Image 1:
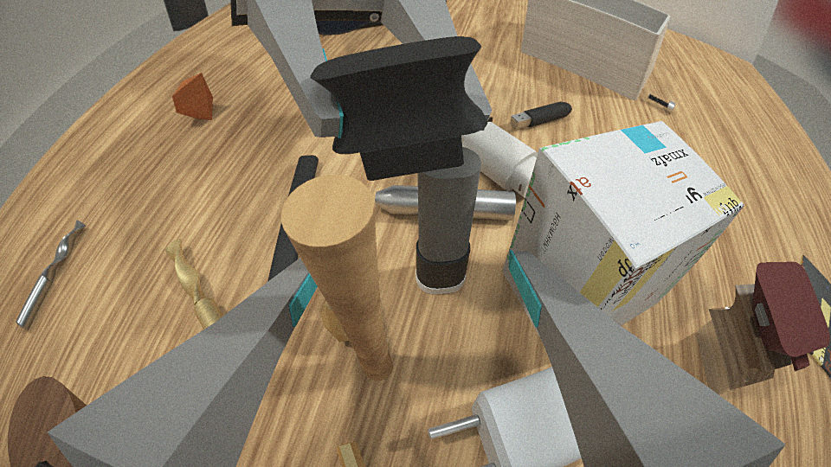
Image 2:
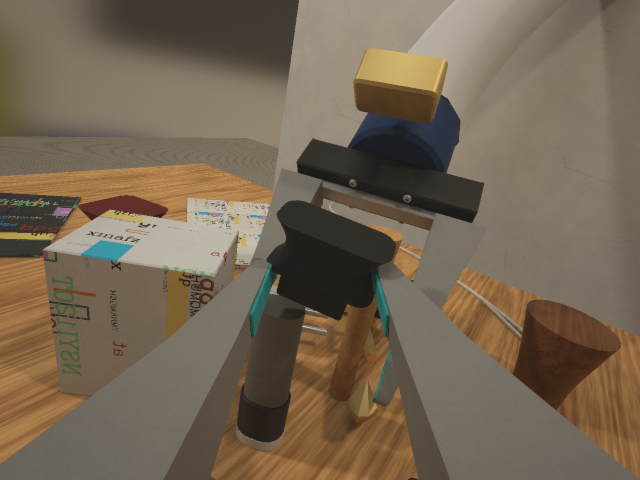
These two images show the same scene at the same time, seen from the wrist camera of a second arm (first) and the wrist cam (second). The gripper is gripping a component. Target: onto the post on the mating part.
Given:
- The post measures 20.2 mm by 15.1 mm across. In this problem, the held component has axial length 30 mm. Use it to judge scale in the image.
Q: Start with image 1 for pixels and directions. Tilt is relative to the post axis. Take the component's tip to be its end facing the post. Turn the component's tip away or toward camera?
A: away
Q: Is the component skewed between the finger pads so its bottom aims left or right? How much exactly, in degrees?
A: Right, 16 degrees
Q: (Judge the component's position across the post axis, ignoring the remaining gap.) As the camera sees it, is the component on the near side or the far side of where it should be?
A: the near side
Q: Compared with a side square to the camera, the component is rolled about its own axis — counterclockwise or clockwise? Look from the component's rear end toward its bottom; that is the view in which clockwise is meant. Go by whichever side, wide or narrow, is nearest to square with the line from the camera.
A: Clockwise
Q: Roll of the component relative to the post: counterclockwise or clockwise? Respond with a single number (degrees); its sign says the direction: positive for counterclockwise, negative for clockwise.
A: -1
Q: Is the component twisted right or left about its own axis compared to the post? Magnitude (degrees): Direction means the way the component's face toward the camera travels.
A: Left, 1 degree
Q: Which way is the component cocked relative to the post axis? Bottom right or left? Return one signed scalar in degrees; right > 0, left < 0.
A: 9
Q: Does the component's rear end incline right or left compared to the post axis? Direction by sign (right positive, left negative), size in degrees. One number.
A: -9
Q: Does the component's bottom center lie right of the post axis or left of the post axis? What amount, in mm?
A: Left, 10.8 mm
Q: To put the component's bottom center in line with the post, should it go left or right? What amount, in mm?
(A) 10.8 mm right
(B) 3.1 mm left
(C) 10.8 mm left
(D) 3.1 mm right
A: A
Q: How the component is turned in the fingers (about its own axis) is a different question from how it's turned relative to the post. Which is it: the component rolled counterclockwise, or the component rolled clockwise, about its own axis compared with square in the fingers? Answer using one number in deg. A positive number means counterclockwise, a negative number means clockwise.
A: -17
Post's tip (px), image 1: [449, 161]
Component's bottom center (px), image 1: [413, 154]
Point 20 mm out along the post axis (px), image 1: [453, 108]
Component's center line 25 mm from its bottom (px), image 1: [397, 72]
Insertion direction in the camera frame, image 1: [0.01, 0.61, 0.79]
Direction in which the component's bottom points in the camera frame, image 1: [0.16, 0.73, 0.66]
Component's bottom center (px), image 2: [315, 290]
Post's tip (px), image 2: [280, 306]
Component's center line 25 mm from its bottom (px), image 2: [333, 240]
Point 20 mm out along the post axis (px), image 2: [288, 261]
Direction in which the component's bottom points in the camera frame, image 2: [-0.25, 0.79, 0.56]
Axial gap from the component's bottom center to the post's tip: 8.5 mm
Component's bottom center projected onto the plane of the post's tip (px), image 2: [312, 308]
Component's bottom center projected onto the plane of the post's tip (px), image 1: [414, 175]
